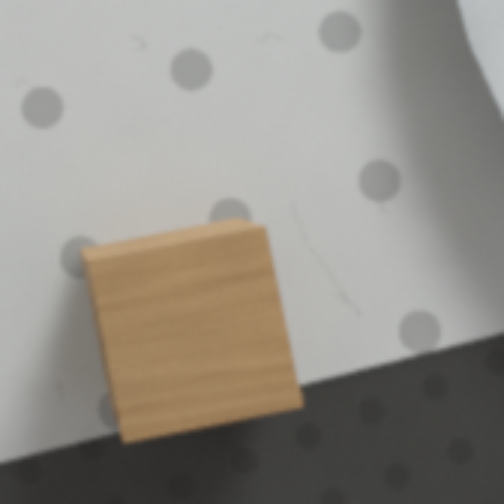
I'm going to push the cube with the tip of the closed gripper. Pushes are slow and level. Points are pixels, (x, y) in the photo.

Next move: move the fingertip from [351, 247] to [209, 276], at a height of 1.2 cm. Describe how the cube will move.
It slides, and turns counterclockwise by about 25° (seen from above).
